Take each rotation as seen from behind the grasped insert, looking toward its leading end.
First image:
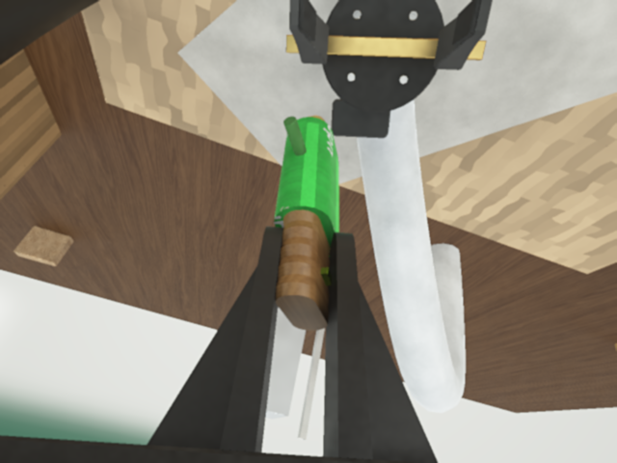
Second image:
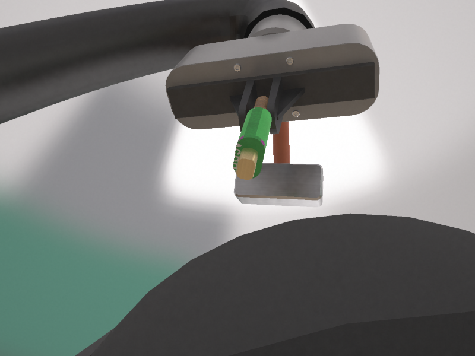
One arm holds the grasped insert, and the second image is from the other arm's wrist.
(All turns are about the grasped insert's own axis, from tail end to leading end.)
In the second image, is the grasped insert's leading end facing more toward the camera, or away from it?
Toward

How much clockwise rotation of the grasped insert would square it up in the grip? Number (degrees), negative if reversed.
19

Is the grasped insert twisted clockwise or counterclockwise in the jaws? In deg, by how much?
Counterclockwise, 19 deg
